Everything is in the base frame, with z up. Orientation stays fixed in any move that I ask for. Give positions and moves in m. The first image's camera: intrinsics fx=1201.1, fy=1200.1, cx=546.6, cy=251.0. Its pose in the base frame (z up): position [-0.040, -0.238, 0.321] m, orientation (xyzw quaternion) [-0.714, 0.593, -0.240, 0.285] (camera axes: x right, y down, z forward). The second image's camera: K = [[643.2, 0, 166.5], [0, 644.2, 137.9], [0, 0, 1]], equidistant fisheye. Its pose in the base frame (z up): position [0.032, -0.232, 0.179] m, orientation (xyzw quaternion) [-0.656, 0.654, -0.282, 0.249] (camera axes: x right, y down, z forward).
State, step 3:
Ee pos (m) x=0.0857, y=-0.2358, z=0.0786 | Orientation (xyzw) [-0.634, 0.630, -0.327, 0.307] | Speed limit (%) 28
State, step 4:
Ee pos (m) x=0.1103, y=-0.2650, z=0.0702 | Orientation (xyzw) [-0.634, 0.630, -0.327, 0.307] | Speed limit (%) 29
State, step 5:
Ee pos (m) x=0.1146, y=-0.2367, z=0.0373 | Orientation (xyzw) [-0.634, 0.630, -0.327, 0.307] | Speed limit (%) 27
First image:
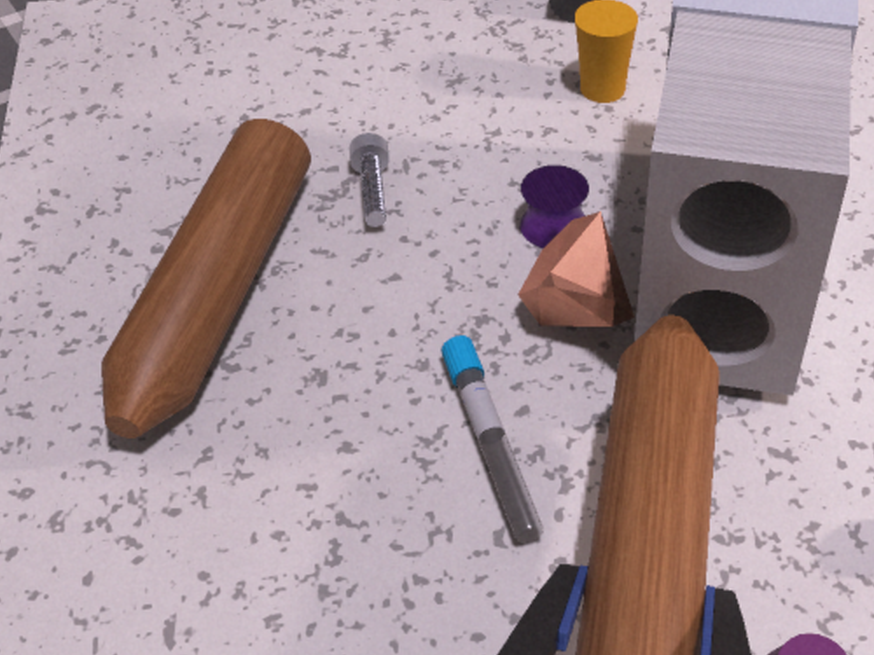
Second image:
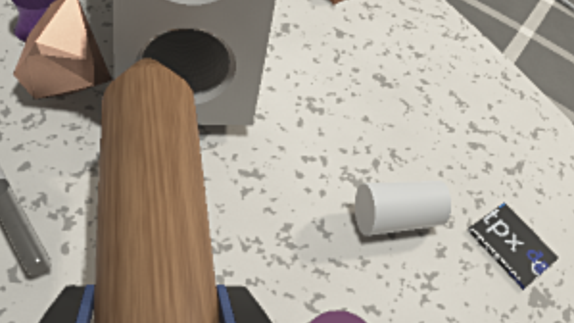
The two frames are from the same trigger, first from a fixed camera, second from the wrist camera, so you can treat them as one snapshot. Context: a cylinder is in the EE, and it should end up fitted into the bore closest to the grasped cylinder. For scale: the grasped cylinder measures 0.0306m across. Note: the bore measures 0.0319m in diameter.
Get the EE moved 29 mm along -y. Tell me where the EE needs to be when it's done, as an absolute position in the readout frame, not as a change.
x=0.1146, y=-0.2657, z=0.0373
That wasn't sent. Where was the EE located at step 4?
x=0.1103, y=-0.2650, z=0.0702
